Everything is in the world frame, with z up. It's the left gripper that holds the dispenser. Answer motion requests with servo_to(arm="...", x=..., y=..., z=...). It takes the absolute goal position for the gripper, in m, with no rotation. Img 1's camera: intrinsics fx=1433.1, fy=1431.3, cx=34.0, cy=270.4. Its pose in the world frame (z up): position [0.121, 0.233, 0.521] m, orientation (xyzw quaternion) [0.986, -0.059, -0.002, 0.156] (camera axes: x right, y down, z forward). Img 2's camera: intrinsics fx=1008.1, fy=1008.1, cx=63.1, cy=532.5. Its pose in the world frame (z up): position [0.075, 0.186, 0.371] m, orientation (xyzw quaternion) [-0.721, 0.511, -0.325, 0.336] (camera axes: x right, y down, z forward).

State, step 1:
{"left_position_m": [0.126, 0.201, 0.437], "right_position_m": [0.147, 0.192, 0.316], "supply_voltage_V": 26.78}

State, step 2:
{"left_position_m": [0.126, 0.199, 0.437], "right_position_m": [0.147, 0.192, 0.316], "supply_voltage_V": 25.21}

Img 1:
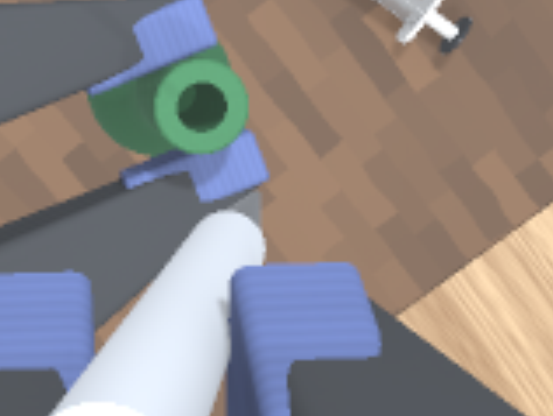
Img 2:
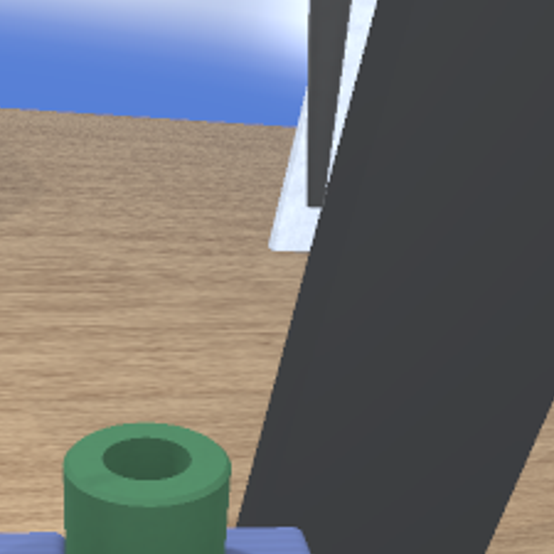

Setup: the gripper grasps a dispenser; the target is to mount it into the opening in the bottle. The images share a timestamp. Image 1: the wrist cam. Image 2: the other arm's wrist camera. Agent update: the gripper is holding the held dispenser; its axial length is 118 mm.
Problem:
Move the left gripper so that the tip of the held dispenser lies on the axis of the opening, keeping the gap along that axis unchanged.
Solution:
servo_to(arm="left", x=0.122, y=0.209, z=0.435)
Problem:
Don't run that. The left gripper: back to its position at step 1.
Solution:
servo_to(arm="left", x=0.126, y=0.201, z=0.437)
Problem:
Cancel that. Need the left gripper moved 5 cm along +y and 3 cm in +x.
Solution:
servo_to(arm="left", x=0.156, y=0.249, z=0.437)
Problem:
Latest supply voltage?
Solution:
25.21 V
